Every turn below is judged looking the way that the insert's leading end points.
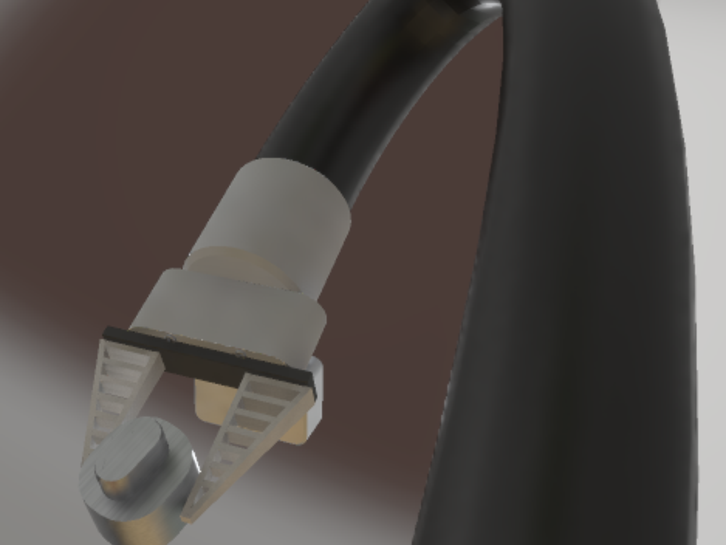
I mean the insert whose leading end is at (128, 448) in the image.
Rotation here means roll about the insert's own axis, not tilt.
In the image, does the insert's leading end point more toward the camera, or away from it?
Toward

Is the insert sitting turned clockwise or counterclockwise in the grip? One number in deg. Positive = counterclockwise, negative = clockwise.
16.8
